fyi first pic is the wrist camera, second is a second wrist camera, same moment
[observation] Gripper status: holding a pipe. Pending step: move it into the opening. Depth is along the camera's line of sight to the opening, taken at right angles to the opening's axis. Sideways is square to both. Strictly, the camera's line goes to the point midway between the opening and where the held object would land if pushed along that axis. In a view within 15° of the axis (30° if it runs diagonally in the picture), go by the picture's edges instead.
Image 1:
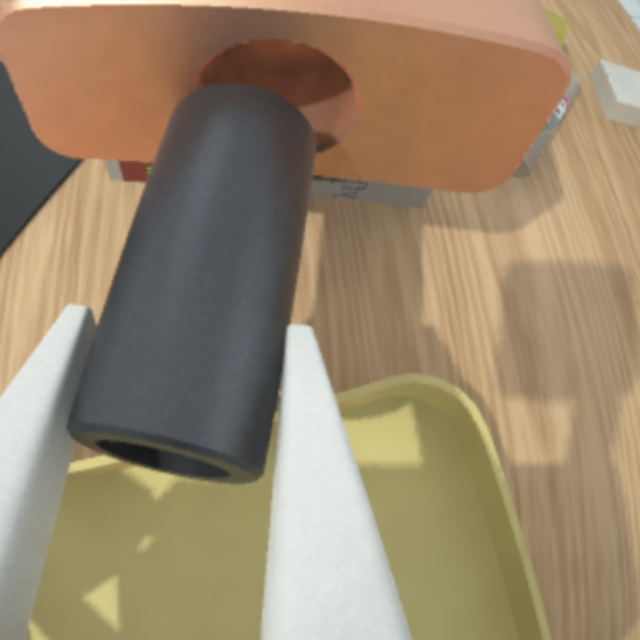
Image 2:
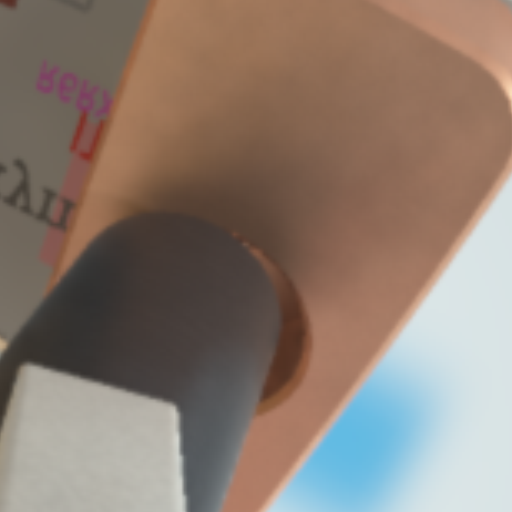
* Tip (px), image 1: x=241, y=140
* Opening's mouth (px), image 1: x=275, y=105
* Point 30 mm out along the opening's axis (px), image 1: x=265, y=241
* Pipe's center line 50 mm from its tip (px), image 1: x=178, y=395
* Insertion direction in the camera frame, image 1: [0.11, -0.91, 0.41]
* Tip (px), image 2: x=173, y=311
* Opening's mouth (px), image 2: x=195, y=326
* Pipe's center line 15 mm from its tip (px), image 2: x=139, y=373
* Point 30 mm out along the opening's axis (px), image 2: x=110, y=465
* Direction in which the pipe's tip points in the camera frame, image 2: [0.33, -0.58, 0.75]
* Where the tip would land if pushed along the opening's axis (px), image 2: x=190, y=285
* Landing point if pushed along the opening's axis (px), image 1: x=244, y=114

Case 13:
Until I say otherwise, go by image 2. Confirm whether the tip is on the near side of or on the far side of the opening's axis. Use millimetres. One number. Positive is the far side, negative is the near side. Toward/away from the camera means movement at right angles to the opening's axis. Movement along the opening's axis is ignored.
-6

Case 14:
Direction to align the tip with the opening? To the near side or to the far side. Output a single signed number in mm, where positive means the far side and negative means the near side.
6

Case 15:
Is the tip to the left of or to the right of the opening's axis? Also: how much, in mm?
Left, 4 mm

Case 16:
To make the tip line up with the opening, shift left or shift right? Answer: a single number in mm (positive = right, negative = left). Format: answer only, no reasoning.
4

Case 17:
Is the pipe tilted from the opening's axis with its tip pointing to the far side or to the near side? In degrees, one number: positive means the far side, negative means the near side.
6

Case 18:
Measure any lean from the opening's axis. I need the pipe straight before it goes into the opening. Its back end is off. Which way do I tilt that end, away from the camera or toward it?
Away from the camera.

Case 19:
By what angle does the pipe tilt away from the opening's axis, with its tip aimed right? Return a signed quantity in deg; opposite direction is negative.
-3

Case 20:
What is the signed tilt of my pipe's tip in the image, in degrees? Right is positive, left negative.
-3°

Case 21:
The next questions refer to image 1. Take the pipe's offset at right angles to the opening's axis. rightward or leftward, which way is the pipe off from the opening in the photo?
leftward

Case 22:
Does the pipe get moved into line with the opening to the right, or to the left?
right
